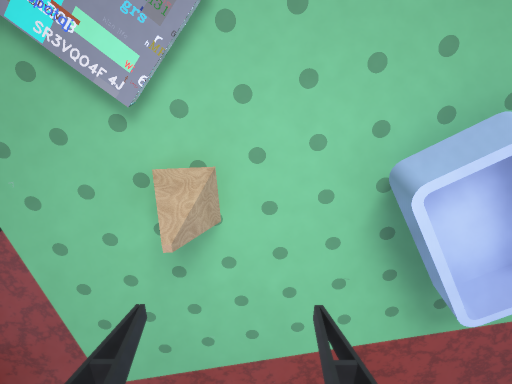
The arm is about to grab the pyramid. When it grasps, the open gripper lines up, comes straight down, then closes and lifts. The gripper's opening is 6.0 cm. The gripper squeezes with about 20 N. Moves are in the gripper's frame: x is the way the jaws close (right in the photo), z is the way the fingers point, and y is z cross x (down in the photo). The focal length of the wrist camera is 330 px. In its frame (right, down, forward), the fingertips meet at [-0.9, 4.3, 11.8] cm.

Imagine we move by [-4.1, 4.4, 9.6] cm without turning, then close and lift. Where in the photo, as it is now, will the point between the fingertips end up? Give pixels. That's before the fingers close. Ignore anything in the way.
[180, 250]

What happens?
The fingers miss it, and close on air.
